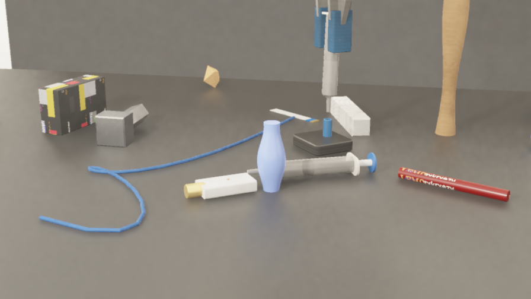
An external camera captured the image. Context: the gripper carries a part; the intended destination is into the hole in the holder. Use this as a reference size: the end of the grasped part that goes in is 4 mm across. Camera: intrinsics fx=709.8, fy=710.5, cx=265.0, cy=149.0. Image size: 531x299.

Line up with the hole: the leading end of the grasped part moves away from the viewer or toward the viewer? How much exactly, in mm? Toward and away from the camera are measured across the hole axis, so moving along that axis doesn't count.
Can't tell exactly from this view: somewhere between 8 mm toward and 5 mm away. I'd look again from closer, or from another side.
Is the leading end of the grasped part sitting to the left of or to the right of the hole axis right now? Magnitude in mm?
0 mm
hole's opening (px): [327, 119]
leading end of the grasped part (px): [328, 111]
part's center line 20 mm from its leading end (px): [329, 87]
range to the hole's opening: 58.1 cm
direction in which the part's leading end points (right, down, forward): [-0.03, 0.97, 0.23]
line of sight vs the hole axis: 75°
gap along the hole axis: 6 mm
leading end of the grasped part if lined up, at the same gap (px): [328, 112]
